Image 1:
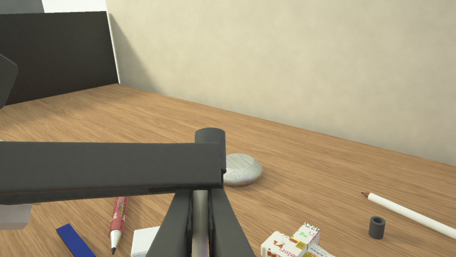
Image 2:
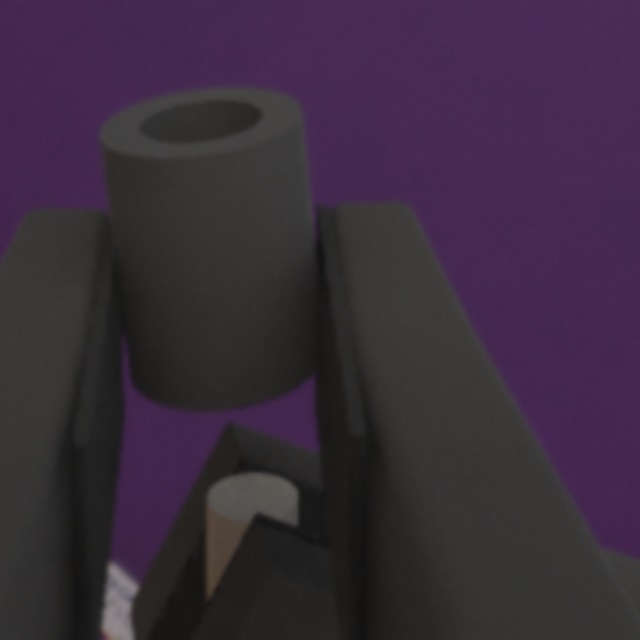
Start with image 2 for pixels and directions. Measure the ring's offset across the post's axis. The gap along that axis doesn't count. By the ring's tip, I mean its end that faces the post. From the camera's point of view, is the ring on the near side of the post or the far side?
The far side.

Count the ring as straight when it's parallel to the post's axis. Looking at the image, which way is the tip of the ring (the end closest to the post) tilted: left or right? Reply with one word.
right

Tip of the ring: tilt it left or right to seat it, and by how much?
Left by 6°

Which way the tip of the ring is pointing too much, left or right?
It points too much to the right.

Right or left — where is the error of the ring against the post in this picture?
Left

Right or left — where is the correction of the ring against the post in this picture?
Right
